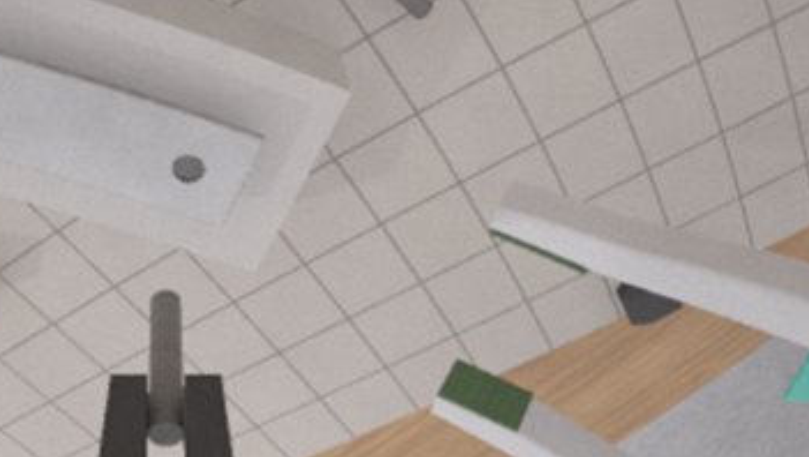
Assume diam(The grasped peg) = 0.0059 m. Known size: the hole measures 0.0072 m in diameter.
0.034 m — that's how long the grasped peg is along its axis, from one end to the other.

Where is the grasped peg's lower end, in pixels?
[165, 301]
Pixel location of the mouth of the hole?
[188, 170]
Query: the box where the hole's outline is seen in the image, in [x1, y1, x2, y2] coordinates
[172, 156, 204, 183]
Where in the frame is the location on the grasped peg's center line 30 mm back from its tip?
[165, 417]
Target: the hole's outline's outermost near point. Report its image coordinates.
[189, 156]
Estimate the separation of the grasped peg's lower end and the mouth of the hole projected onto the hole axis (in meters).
0.041 m
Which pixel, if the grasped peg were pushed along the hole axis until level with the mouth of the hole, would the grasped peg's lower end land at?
[175, 184]
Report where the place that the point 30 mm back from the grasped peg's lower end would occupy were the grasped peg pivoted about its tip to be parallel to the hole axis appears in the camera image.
[156, 420]
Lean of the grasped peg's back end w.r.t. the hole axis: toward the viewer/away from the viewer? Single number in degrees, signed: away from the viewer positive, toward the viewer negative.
-2
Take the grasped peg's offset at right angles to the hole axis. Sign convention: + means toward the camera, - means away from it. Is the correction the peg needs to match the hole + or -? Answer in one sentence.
The correction is +.
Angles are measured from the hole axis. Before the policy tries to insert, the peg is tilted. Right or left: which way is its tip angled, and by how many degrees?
Left, 3 degrees
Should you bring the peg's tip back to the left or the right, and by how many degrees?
The right, 3°
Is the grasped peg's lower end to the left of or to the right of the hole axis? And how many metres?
left, 0.003 m
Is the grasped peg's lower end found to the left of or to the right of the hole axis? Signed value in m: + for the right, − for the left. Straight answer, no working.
-0.003
